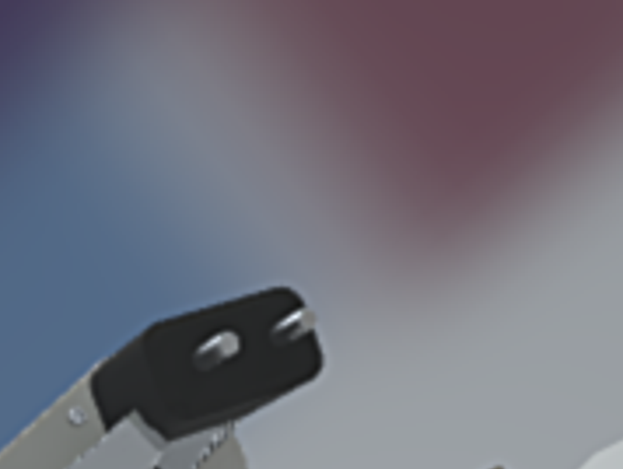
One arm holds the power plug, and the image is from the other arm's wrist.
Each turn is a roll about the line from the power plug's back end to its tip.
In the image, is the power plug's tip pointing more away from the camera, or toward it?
Toward
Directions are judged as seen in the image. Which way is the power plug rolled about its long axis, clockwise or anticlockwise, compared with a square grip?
Clockwise
